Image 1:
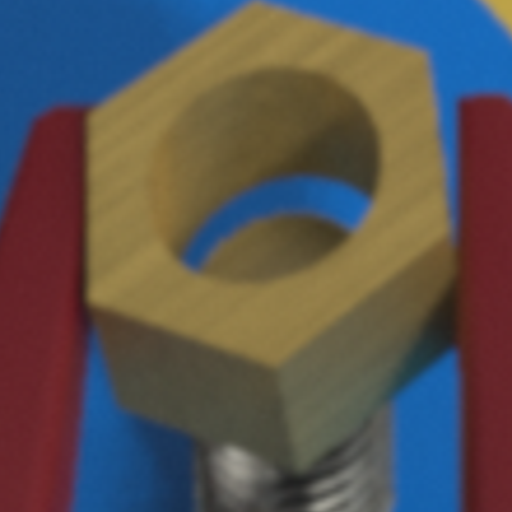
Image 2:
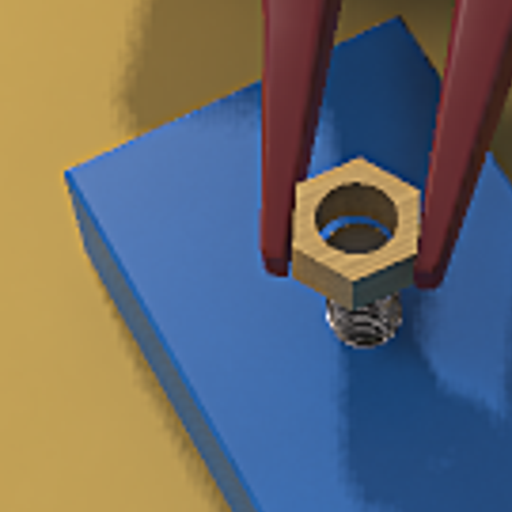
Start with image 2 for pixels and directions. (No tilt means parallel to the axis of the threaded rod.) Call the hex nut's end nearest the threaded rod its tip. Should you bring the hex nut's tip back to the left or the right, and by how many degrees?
The right, 5°
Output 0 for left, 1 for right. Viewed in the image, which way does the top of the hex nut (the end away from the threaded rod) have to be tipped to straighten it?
0
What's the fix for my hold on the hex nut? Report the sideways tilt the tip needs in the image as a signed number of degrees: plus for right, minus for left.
5°
